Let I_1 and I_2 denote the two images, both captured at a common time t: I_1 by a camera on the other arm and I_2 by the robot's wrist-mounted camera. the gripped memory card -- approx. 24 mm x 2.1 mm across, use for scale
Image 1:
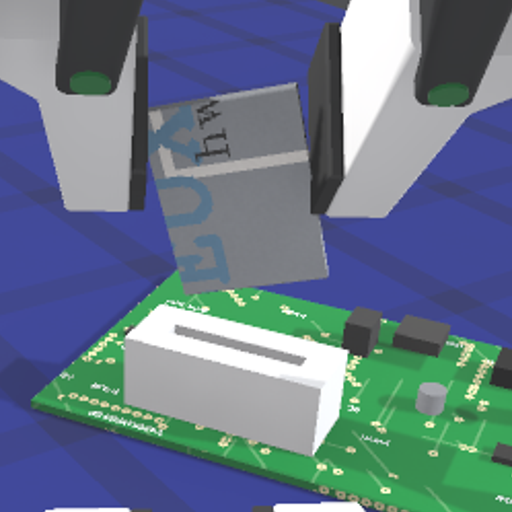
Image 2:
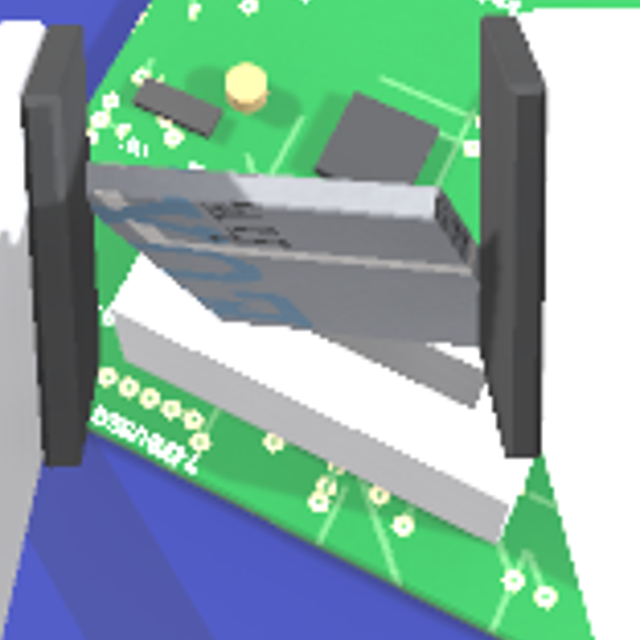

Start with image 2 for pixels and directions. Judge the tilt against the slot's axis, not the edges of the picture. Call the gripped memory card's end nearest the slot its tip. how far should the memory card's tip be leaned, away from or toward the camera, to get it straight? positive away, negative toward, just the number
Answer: -5°
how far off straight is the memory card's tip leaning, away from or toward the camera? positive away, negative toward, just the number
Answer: +5°
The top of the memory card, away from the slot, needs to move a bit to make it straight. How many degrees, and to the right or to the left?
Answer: 15° to the right
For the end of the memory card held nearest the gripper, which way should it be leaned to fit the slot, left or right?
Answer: right
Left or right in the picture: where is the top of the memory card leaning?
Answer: Left
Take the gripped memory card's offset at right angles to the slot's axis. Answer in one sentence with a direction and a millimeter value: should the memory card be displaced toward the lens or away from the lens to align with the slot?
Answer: It should be displaced 5 mm away from the lens.
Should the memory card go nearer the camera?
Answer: No
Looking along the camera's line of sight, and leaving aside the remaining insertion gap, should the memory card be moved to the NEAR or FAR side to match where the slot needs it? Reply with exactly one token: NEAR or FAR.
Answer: FAR
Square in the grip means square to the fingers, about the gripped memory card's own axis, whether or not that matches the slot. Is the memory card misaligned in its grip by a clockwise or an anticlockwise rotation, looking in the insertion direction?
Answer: Clockwise
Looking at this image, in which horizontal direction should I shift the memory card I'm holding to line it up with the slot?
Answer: To the left.
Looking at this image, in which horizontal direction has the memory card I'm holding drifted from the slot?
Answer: To the right.
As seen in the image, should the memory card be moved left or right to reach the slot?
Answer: Left
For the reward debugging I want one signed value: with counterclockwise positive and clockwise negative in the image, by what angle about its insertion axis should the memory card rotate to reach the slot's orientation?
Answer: -16°
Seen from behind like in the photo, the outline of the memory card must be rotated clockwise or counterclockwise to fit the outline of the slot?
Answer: clockwise
